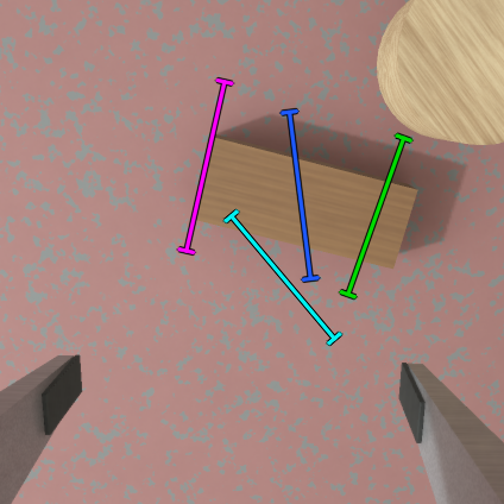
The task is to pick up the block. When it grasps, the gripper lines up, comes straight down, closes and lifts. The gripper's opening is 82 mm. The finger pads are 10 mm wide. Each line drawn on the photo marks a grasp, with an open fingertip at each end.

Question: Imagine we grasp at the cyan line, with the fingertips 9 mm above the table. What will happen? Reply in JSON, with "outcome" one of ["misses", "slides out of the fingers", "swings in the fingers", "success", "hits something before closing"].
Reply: {"outcome": "hits something before closing"}
